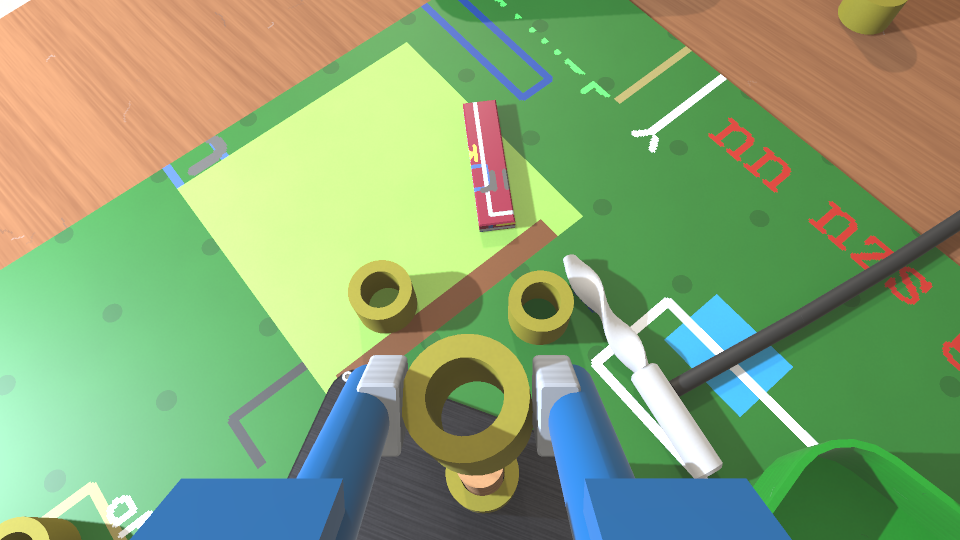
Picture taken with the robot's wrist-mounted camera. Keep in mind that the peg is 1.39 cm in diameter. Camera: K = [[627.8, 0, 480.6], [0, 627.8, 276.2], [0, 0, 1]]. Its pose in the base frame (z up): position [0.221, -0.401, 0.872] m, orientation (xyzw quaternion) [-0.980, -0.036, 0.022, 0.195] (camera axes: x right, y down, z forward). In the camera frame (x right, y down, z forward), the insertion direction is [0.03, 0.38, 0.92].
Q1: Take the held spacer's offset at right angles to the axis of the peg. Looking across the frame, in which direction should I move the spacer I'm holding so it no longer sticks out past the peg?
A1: To the left.
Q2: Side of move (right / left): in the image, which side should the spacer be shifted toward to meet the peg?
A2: Left
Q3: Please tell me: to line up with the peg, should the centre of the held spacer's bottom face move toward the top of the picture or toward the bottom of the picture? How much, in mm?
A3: 3.7 mm down
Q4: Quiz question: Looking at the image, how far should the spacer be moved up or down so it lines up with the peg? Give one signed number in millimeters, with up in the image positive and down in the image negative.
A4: -3.7 mm
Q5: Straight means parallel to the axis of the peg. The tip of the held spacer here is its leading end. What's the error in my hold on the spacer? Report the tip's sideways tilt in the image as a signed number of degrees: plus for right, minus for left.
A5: 5°
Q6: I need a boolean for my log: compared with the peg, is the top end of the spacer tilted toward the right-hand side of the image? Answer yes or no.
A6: no
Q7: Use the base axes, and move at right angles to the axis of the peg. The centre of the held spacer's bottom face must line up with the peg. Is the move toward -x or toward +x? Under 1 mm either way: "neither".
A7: neither
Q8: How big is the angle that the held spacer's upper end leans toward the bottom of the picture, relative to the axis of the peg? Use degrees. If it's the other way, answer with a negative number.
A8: -2
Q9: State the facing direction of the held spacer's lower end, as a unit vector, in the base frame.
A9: [0.09, -0.03, -1.00]
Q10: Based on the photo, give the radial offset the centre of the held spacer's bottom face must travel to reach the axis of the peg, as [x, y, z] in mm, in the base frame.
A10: [-0.7, -3.7, 0.0]
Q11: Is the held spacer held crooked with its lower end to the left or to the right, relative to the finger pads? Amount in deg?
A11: 7° right
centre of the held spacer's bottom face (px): (476, 415)
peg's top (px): (479, 462)
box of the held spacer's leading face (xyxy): [419, 360, 533, 475]
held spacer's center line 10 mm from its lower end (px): (469, 404)
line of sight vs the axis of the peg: 6°
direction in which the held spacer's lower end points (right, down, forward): [0.12, 0.42, 0.90]
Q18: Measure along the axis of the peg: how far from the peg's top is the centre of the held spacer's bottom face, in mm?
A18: Can't tell exactly from nearly end-on: about 48 to 68 mm. A side view would help.
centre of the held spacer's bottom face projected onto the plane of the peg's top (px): (482, 449)
